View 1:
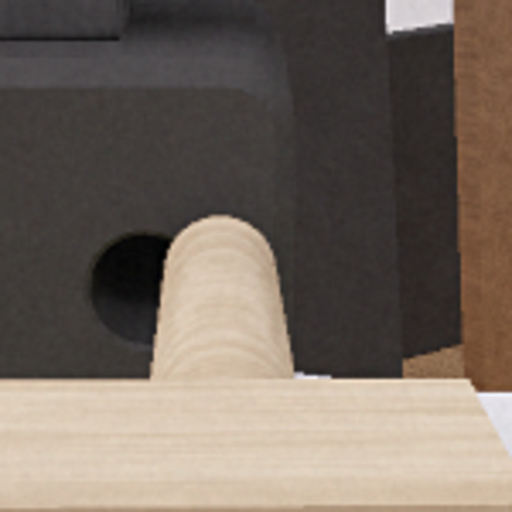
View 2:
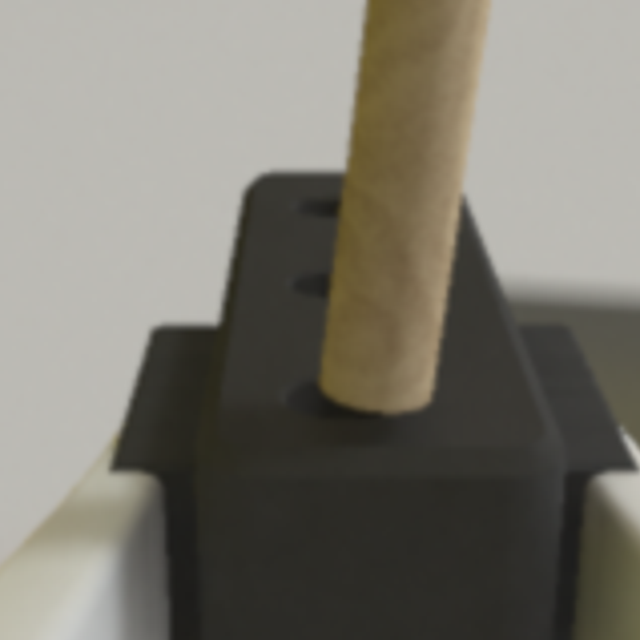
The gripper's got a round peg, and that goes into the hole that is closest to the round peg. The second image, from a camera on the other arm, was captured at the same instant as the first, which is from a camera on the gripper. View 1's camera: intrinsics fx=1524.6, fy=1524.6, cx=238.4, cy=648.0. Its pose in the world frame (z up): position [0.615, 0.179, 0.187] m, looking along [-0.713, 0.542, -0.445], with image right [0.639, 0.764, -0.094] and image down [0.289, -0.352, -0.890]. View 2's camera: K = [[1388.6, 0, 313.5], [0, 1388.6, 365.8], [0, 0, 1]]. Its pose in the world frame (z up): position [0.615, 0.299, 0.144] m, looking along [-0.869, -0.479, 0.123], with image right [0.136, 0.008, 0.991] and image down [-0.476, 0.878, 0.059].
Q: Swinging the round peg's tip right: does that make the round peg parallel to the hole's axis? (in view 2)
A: yes
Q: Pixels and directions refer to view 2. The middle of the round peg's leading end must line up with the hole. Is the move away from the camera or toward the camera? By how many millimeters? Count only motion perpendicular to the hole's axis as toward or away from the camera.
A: away, 5.7 mm
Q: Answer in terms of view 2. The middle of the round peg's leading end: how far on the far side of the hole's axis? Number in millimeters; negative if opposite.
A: -5.7
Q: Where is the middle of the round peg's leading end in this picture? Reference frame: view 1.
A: (220, 273)
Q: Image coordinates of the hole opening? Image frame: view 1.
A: (146, 292)
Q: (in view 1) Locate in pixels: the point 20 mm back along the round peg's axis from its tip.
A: (221, 341)
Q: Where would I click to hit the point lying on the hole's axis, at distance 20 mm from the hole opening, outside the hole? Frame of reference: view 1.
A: (132, 393)
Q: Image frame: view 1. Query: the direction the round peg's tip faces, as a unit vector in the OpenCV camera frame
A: [-0.02, -0.44, 0.90]
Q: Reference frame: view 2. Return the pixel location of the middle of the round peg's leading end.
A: (375, 388)
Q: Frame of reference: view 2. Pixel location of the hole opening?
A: (340, 394)
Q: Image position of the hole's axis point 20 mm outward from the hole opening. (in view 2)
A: (342, 148)
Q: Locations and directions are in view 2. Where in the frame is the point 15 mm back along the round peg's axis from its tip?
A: (401, 196)
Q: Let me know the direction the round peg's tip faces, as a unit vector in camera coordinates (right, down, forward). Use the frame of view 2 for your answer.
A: [-0.11, 0.92, 0.37]
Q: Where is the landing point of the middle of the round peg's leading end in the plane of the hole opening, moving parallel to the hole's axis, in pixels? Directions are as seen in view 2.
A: (374, 424)
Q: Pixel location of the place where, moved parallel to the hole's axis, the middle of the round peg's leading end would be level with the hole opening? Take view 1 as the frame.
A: (220, 260)
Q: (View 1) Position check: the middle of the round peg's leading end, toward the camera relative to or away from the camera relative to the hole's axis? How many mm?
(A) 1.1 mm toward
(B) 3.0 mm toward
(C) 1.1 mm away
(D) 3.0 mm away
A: B
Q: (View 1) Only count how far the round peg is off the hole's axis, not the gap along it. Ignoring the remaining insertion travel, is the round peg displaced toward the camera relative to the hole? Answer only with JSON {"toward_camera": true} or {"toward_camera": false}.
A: {"toward_camera": true}
